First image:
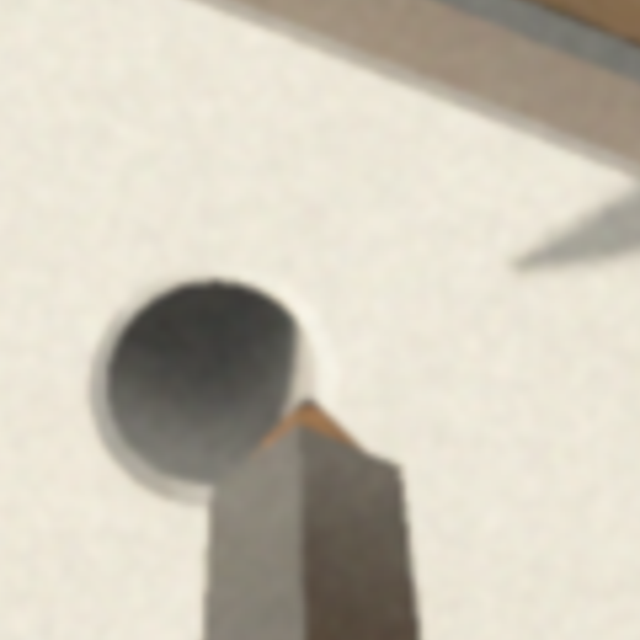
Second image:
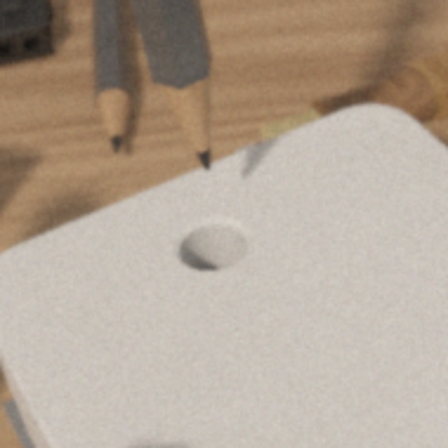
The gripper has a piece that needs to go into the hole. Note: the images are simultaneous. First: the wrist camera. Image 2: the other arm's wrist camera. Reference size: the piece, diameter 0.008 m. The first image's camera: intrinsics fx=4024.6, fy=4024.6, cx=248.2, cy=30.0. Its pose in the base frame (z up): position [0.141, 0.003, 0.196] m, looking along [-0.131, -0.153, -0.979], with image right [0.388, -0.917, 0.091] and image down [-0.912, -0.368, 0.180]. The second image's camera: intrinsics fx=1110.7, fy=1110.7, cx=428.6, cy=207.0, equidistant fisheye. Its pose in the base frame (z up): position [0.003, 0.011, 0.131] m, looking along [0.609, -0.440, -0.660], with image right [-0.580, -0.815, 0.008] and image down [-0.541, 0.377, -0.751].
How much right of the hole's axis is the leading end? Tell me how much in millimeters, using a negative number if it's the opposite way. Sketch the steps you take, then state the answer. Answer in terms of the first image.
Leading end at (309, 407), hole at (213, 387)
Gap along the axis ≈ 9.7 mm
Pushed straight in, it lands at (284, 345)
Its miss has a component of 80.8 px right
Scale that way ≈ 23.8 px/mm
Offset = 80.8 / 23.8 = 3.4 mm
Final answer: 3.4

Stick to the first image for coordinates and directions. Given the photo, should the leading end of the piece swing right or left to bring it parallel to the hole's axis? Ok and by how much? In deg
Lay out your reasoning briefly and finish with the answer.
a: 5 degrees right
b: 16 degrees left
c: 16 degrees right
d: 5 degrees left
Leading end at (309, 407)
20 mm back along its center line: (313, 561)
If it were straight, that would be at (370, 564)
The difference has a component of 52.4 px left
At about 28.75 px/mm, that's 52.4 / 28.75 = 1.8 mm
Its tail end leans asin(1.8 / 20) = 5° that way, so its leading end points right
Final answer: d
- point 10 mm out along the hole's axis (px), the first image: (234, 454)
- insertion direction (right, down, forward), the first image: [-0.09, -0.18, 0.98]
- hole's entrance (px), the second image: (212, 243)
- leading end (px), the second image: (207, 168)
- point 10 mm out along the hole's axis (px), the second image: (202, 184)
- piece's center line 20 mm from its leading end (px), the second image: (176, 44)
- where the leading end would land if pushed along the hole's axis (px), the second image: (216, 225)

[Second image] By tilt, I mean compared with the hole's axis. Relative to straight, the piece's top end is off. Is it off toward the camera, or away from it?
toward

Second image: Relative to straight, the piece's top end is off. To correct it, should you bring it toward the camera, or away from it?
away
